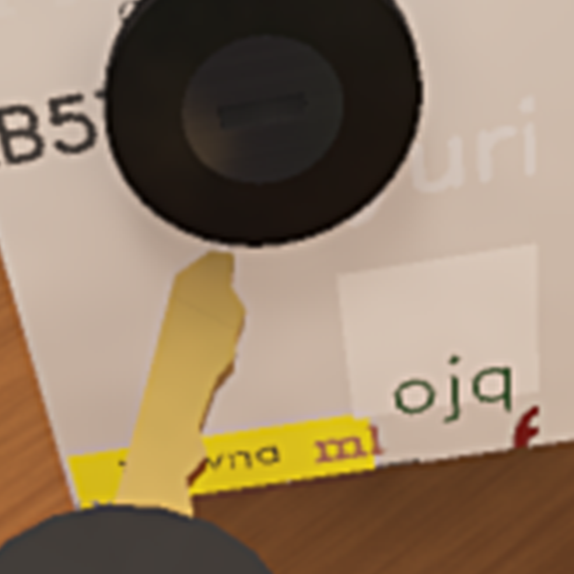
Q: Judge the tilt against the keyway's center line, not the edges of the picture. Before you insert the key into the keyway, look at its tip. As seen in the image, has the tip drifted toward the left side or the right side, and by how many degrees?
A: The right side, 14.5 degrees
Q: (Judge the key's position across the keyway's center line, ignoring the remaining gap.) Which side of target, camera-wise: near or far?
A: Far.
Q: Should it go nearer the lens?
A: Yes
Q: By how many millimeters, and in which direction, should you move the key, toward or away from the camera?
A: 8.7 mm toward the camera
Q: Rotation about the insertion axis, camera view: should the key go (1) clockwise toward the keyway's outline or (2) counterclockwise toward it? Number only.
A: 2
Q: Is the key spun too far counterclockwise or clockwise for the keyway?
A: Clockwise
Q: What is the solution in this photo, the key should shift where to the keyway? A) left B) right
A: B
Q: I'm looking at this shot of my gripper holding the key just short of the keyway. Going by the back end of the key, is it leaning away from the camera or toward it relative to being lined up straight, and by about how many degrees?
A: Away from the camera, 14.2°
